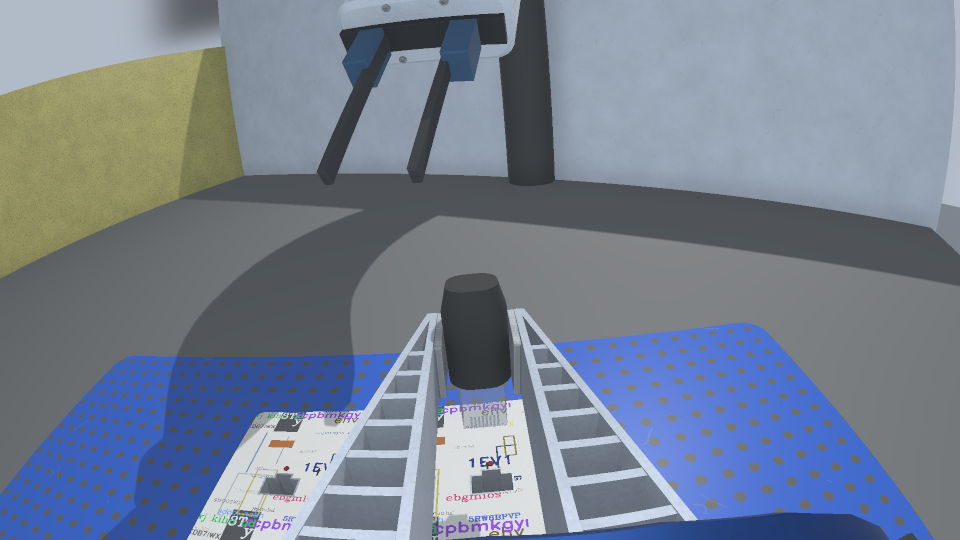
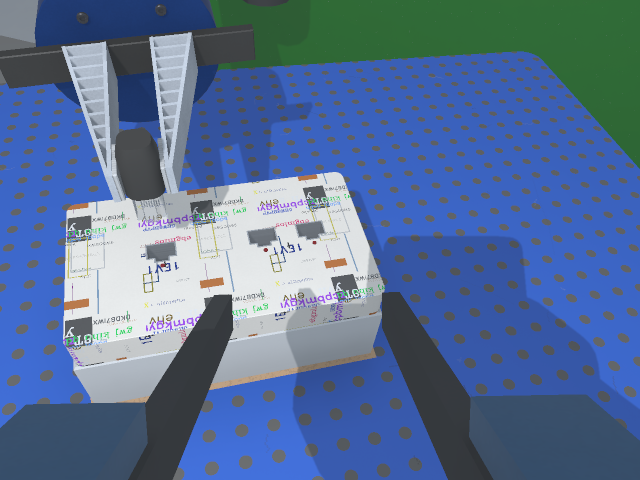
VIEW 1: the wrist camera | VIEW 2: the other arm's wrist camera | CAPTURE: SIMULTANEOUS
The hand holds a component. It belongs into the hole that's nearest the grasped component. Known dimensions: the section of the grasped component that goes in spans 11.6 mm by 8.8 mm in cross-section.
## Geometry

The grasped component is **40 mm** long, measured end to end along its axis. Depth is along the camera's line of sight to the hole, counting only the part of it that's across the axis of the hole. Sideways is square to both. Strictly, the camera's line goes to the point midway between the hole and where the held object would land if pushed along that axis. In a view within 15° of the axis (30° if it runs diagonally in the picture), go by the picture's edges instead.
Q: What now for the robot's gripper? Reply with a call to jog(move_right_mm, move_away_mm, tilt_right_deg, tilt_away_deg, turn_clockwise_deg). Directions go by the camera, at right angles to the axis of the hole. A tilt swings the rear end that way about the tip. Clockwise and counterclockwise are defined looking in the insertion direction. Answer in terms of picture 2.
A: jog(0.0, -0.1, 0, 0, 0)
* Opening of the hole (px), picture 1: (492, 483)
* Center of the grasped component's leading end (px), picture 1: (485, 420)
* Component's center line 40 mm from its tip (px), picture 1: (471, 282)
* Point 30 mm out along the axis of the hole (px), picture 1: (483, 406)
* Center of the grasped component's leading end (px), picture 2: (151, 213)
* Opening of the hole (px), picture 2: (161, 250)
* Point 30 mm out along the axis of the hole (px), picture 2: (150, 205)
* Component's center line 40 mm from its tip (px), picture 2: (133, 139)
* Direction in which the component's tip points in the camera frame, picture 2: [-0.07, 0.61, 0.79]
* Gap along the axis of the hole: 25.5 mm
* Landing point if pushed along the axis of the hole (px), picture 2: (161, 250)
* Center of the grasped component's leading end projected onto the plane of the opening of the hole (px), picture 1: (492, 483)
